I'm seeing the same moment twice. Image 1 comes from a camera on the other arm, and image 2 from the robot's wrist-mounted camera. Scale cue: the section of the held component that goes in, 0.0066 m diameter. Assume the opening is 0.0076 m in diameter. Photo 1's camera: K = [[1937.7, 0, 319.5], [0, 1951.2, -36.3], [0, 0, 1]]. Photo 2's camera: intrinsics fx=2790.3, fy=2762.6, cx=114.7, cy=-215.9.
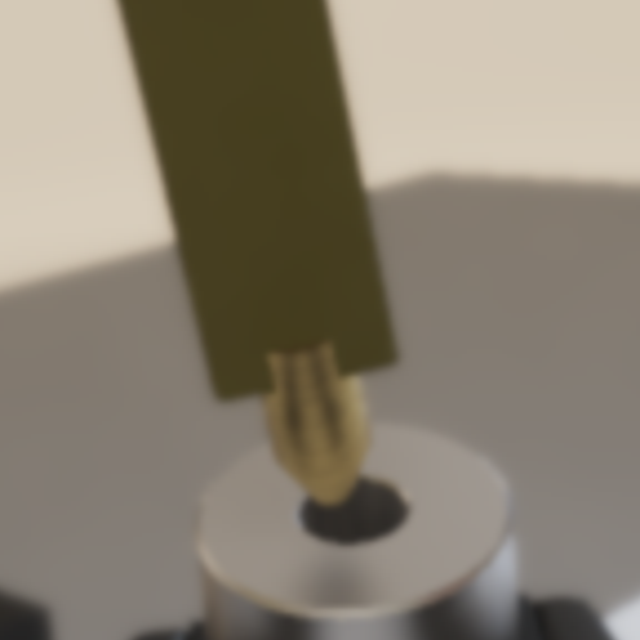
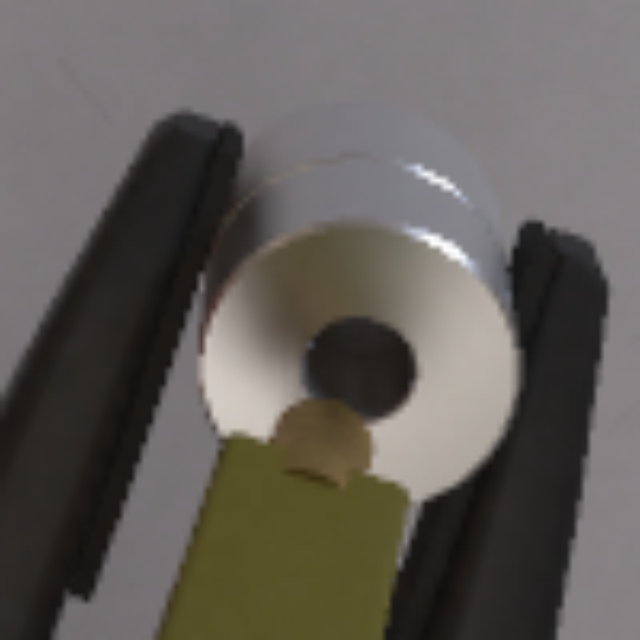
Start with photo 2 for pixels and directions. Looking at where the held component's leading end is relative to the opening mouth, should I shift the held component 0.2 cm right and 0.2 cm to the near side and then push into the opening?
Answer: Not yet. Tilt the held component's rear end 7 degrees right, pivoting on its leading end. Then make that move, and push it straight in.
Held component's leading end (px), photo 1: (332, 490)
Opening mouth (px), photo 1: (352, 509)
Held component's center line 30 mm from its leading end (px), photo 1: (244, 92)
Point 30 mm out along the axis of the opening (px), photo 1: (323, 104)
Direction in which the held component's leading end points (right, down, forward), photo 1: [0.18, 0.90, 0.39]
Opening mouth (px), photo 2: (358, 371)
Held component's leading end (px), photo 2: (329, 417)
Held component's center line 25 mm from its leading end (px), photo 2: (275, 618)
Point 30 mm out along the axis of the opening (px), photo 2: (365, 601)
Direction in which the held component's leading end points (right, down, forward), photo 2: [0.20, -0.25, 0.95]
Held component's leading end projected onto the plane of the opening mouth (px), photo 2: (329, 395)
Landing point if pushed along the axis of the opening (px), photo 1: (335, 531)
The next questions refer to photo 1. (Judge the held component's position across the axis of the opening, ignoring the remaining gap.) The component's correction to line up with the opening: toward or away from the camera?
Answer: Away
